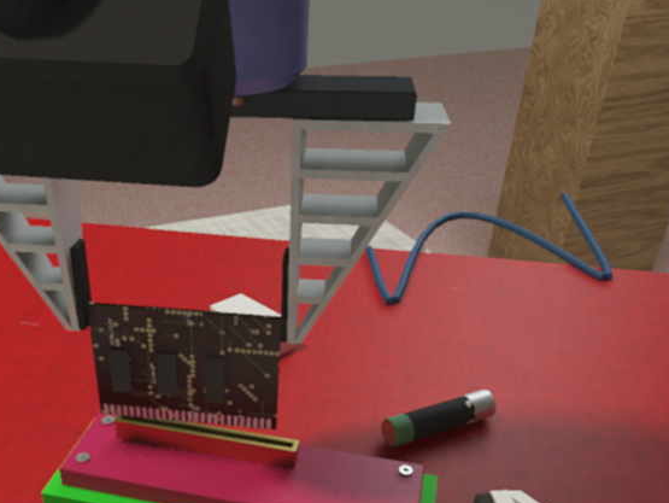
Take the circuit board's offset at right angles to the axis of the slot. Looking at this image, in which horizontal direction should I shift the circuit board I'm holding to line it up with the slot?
To the right.
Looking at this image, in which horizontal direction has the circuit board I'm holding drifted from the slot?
To the left.
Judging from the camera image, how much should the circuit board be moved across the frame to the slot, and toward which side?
5.1 mm toward the right
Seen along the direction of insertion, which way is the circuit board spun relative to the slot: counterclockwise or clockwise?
It's spun counterclockwise.
